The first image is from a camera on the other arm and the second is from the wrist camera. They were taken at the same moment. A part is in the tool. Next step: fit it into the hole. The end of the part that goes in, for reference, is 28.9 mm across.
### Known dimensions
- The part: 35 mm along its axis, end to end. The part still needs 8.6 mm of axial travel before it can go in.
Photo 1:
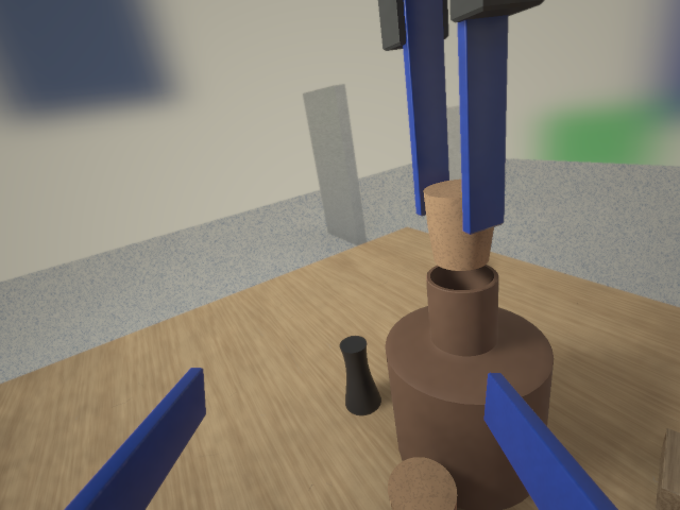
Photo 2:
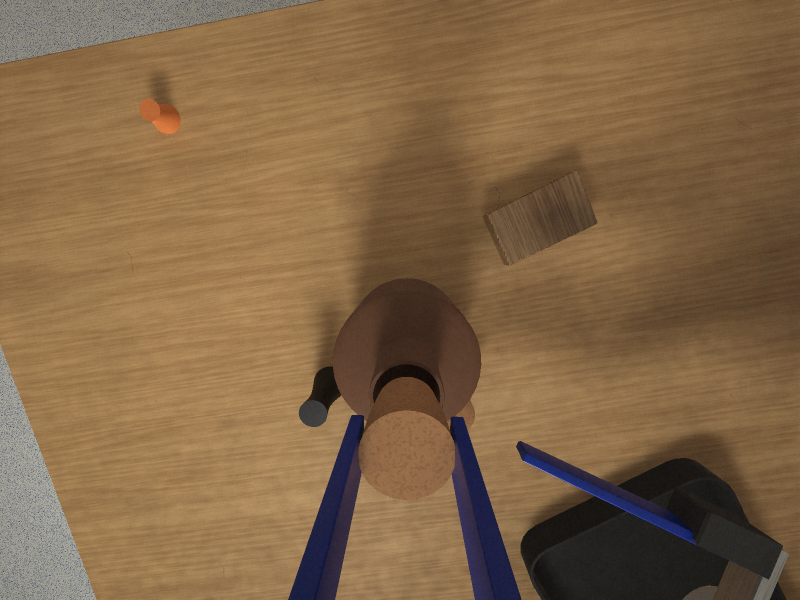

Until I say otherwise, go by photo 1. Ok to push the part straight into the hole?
Yes. It's lined up and straight, so guide it straight in.
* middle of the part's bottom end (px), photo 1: (461, 258)
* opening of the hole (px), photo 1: (461, 274)
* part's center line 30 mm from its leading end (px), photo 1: (459, 197)
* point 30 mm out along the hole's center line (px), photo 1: (459, 216)
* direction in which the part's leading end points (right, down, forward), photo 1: [0.16, 0.91, 0.39]
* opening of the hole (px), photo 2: (406, 396)
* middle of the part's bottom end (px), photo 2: (406, 405)
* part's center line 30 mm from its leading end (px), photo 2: (406, 447)
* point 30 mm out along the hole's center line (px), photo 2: (406, 433)
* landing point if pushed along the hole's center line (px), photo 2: (406, 396)
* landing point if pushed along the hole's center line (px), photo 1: (461, 274)
